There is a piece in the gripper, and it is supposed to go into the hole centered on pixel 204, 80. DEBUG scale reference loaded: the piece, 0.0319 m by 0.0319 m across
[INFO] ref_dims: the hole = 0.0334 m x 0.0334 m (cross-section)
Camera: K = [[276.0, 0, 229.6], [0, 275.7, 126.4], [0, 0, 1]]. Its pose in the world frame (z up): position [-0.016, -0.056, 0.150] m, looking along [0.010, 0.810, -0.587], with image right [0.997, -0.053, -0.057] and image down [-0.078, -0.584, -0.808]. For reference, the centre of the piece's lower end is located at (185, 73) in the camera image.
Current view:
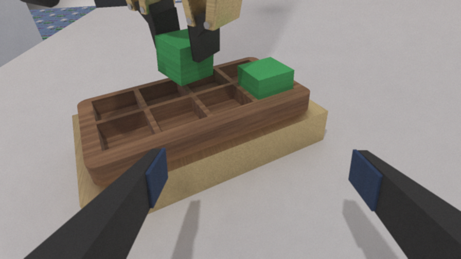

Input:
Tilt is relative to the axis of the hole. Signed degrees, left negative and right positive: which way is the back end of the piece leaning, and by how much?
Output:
+7°
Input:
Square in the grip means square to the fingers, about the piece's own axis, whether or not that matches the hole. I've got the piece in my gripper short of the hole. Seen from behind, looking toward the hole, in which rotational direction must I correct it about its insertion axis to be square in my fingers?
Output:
Counter-clockwise
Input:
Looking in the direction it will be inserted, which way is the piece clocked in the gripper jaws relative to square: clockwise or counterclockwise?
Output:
Clockwise
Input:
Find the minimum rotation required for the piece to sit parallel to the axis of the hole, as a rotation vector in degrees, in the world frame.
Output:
[-2, -7, 0]
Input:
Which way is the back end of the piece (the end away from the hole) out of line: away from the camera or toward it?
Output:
Toward it
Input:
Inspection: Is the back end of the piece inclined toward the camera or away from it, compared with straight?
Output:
The back end is inclined 3° toward the camera.
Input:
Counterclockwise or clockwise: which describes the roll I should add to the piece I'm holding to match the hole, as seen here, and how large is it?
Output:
Clockwise, 17°.
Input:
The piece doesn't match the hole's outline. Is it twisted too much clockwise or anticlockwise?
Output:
anticlockwise
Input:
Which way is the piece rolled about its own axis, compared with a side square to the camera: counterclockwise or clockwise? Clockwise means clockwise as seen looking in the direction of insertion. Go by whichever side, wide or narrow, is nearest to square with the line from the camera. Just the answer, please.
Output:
counterclockwise
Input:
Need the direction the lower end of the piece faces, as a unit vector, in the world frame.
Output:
[-0.13, 0.03, -0.99]
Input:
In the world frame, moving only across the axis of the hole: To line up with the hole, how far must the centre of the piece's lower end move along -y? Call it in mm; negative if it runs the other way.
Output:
-7
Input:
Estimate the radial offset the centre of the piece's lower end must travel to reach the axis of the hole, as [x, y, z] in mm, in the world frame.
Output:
[14.4, 6.7, 0.0]
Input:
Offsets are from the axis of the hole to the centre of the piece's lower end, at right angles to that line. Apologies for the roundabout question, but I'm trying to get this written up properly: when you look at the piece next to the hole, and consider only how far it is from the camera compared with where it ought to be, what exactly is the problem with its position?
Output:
It's too close to the camera
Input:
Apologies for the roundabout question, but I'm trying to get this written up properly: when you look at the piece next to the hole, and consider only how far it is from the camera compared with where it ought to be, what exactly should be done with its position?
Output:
Move it farther from the camera
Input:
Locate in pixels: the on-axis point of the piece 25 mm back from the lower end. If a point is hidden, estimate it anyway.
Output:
(184, 43)
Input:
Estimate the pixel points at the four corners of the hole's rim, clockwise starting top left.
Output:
(180, 77), (214, 68), (230, 82), (193, 93)
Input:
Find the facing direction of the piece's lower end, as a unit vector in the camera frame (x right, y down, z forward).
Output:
[-0.07, 0.79, 0.61]
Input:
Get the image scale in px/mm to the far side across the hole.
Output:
0.5
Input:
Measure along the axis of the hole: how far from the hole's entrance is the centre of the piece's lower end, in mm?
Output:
11 mm
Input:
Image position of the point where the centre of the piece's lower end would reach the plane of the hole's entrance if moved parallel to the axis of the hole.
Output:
(187, 84)
